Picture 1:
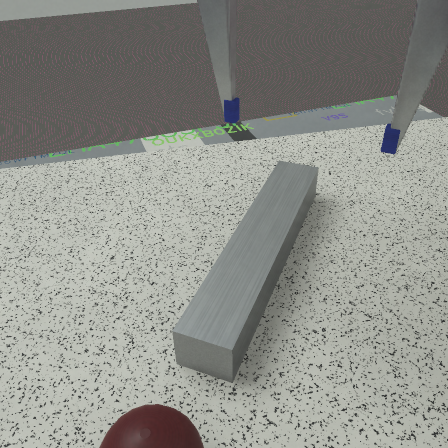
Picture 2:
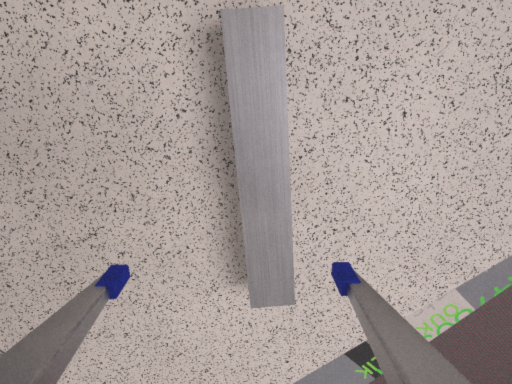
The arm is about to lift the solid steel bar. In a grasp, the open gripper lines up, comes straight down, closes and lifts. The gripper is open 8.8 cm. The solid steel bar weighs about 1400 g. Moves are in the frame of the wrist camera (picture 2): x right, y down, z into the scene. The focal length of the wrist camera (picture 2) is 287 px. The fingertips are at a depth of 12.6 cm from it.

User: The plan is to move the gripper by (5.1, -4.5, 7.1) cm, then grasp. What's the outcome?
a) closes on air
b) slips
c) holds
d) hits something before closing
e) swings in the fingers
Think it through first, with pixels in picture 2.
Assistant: Open fingertips: (250, 175) and (378, 175)
Their height above the table: 1.1 cm
Way in: a finger hits the solid steel bar at (248, 178).
Answer: d

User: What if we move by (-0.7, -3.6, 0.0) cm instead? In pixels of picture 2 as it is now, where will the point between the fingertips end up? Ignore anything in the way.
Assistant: (216, 187)
